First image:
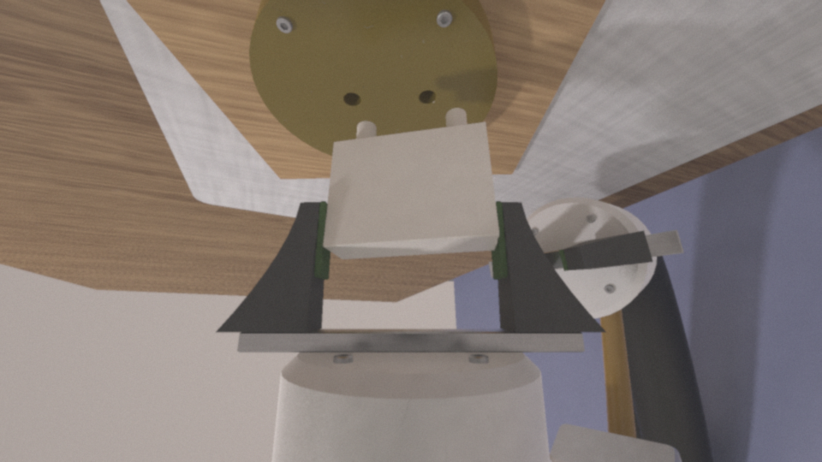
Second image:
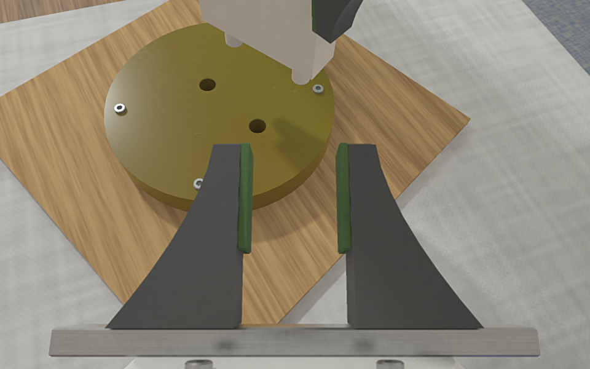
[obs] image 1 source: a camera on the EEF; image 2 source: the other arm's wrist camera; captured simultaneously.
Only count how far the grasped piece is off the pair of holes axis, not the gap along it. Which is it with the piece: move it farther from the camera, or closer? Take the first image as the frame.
Move it farther from the camera, 15.7 mm.
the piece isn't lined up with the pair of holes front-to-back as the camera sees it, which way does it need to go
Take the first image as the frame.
back, away from the camera
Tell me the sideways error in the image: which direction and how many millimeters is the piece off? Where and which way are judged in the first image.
Right, 9.0 mm
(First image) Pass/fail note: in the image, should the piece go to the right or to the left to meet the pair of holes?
To the left
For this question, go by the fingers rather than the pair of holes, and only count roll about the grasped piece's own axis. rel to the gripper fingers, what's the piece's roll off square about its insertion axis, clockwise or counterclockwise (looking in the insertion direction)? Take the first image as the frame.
counterclockwise
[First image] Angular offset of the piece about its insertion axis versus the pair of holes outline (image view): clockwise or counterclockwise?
counterclockwise
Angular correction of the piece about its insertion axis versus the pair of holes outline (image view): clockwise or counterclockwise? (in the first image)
clockwise
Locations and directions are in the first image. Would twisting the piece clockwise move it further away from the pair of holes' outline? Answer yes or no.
No
